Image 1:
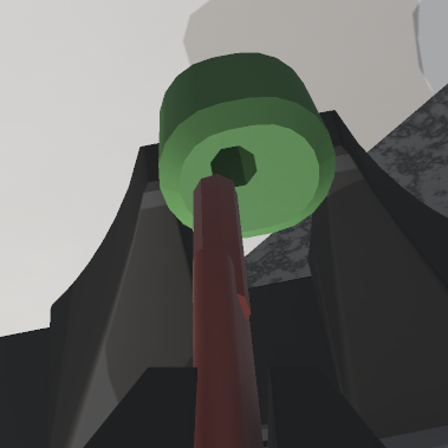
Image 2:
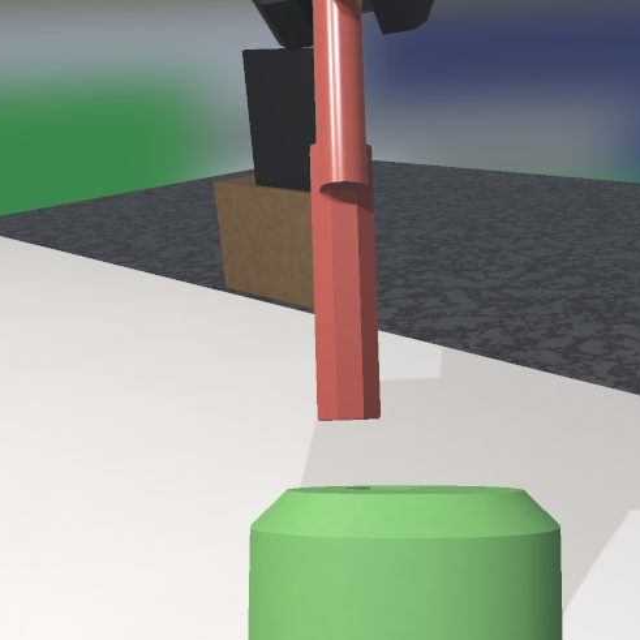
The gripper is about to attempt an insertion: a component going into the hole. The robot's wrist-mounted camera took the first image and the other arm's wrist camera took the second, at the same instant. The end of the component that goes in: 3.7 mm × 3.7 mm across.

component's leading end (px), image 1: x=215, y=192
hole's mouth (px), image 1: x=233, y=167
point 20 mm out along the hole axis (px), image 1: x=257, y=294
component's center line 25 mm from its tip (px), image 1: x=228, y=409
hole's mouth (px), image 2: x=383, y=488
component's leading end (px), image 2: x=348, y=419
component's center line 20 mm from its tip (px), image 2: x=338, y=90
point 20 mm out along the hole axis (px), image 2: x=384, y=159
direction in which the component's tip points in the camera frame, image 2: [0.04, 1.00, -0.06]
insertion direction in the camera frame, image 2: [0.00, 1.00, -0.10]
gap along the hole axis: 4.0 mm
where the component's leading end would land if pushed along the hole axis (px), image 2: x=348, y=488
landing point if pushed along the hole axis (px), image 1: x=212, y=172

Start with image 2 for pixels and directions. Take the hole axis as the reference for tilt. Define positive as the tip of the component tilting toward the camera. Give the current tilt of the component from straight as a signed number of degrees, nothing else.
-2

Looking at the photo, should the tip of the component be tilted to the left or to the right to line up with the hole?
To the left.

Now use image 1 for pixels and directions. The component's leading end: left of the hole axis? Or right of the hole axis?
left

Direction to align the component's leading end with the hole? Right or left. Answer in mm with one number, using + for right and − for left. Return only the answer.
+2.0
